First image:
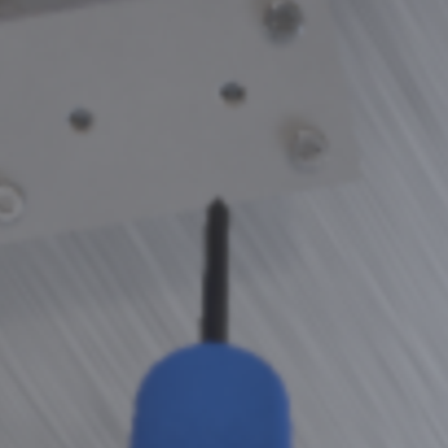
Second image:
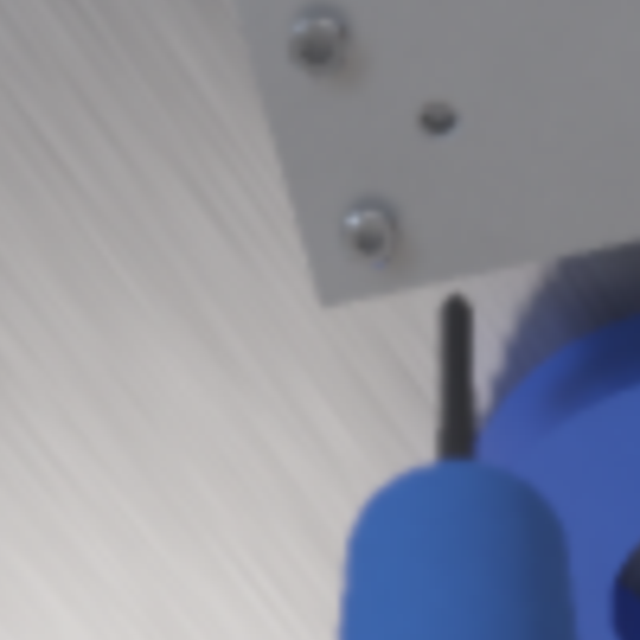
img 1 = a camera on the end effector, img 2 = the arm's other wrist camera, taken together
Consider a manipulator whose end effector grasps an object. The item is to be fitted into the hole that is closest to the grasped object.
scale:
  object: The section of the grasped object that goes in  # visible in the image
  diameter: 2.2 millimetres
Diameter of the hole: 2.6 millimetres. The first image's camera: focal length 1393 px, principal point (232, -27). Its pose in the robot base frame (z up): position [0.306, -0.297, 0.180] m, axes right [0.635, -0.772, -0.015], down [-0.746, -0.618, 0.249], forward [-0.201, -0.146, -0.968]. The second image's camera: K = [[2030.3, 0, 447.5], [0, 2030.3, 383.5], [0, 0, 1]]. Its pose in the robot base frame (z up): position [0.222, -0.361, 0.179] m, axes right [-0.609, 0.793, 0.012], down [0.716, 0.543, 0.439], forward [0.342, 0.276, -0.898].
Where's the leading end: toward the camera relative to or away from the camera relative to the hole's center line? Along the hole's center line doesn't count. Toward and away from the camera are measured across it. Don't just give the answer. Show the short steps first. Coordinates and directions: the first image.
The first image: leading end at (218, 197), hole at (231, 93)
The second image: leading end at (456, 293), hole at (440, 120)
Let g be the gap along the axis, d the offset away from the first image's camera, and s the offset to the right in the first image
s ≈ -0.8 mm
In the first image it looks 9.8 mm out along the axis: 0.33 g + 0.94 d + 0.01 s = 9.8
In the second image it looks 11.0 mm out along the axis: 0.32 g - 0.95 d - 0.04 s = 11.0
Solving: g = 32.0 mm, d = -0.8 mm
Final answer: Toward

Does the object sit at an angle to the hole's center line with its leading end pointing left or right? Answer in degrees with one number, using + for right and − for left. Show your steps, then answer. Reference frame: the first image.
Leading end at (218, 197)
30 mm back along its center line: (213, 372)
If it were straight, that would be at (207, 362)
The difference has a component of 6.0 px right
At about 13.67 px/mm, that's 6.0 / 13.67 = 0.4 mm
Its tail end leans asin(0.4 / 30) = 1° that way, so its leading end points left
Final answer: -1
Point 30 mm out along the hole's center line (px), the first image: (226, 197)
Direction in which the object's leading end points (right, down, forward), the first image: [0.00, -0.28, 0.96]
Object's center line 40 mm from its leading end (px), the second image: (456, 615)
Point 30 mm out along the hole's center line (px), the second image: (444, 269)
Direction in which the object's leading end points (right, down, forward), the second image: [0.00, -0.41, 0.91]
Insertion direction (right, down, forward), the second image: [-0.01, -0.44, 0.90]
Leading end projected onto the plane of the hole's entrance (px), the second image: (449, 130)
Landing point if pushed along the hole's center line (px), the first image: (225, 86)

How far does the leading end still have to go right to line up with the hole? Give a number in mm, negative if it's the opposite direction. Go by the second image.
-0.7

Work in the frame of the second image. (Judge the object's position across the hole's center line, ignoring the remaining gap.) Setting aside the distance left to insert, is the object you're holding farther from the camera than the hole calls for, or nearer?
Farther

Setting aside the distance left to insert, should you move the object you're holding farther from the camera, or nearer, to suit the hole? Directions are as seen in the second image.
Nearer
